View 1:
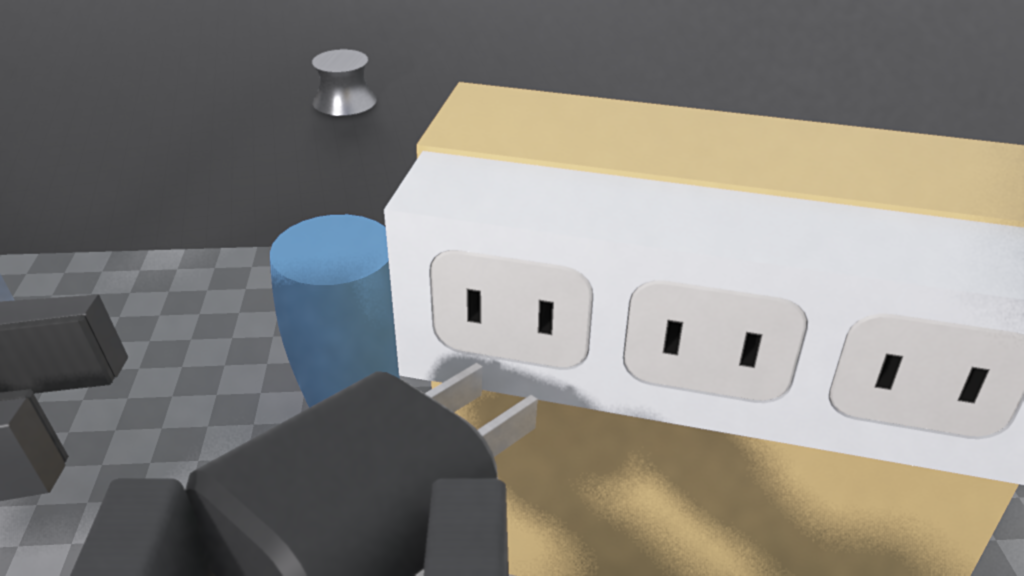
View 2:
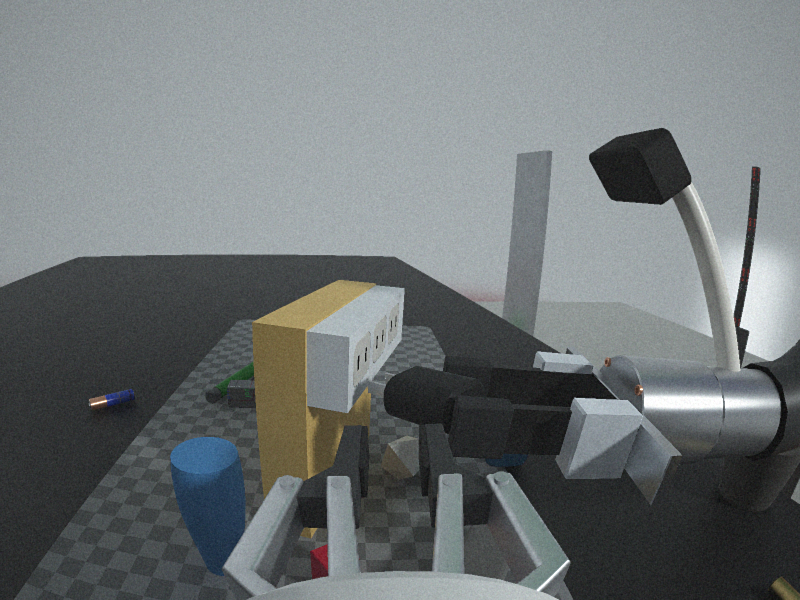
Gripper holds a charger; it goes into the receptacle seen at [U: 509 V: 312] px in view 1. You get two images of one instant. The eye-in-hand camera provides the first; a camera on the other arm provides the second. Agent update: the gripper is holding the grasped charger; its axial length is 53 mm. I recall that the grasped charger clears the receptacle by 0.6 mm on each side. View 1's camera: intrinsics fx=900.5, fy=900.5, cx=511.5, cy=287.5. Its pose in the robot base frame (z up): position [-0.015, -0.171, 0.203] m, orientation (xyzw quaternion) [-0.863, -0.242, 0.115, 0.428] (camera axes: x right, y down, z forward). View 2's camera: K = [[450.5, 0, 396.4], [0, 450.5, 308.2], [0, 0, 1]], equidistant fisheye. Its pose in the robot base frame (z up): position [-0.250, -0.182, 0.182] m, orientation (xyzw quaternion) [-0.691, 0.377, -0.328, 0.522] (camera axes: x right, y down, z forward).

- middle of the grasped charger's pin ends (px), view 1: (506, 394)
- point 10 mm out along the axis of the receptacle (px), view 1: (495, 349)
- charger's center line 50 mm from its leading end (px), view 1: (261, 552)
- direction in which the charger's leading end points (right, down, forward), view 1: [0.67, -0.36, 0.65]
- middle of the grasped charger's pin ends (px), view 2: (377, 382)
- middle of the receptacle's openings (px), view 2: (362, 358)
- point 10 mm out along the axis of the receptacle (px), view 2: (381, 361)
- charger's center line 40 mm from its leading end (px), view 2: (442, 400)
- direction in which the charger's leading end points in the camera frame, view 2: [-0.75, -0.10, 0.65]
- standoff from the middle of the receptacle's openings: 7.7 mm
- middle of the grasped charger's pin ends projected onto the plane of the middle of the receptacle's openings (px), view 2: (362, 380)
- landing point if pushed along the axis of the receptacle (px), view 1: (517, 364)
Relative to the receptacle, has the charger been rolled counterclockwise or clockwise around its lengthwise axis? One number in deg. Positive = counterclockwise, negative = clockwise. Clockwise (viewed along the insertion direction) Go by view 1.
1
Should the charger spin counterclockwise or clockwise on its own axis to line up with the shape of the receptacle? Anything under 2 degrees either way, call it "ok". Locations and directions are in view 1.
ok
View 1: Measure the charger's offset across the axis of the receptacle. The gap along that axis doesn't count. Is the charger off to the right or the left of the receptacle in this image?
The right
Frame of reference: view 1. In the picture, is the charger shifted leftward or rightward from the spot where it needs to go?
It's shifted rightward.
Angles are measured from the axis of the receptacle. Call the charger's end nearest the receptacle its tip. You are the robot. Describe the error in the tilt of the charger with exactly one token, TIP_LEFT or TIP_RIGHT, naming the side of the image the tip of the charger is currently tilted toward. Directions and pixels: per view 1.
TIP_RIGHT
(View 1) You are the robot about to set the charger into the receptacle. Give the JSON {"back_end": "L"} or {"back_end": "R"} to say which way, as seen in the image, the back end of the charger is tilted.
{"back_end": "L"}
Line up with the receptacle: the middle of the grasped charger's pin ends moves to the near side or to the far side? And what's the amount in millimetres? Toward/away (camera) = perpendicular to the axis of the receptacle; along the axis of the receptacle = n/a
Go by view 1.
near side, 11.2 mm
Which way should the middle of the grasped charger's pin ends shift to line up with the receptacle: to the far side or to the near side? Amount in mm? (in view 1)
near side, 11.2 mm
